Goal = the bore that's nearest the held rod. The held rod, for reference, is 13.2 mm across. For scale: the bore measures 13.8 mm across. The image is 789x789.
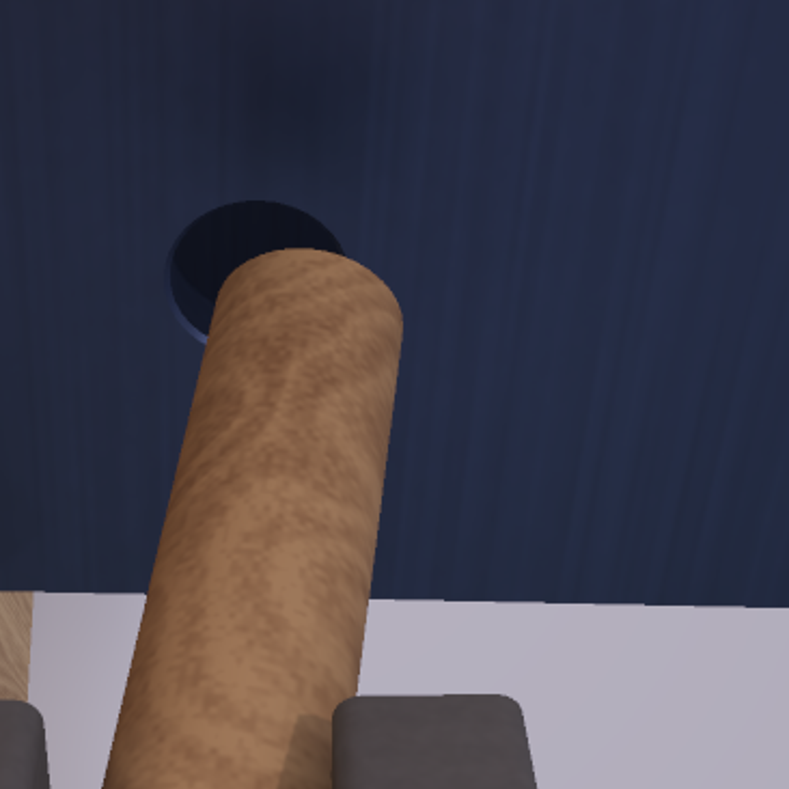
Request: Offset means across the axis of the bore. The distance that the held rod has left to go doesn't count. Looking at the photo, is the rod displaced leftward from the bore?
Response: No
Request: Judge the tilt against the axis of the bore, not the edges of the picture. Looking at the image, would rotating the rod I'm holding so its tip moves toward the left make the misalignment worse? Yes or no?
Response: No
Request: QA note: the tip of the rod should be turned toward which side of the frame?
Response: Left
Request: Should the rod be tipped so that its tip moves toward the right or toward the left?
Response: Its tip should move toward the left.
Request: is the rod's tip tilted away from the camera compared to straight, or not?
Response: no
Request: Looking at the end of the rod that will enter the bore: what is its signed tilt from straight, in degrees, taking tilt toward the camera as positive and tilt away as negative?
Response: 9°
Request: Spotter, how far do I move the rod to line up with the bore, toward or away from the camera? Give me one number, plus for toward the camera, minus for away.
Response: -7 mm
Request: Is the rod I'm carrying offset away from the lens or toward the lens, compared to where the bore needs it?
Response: It's offset toward the lens.
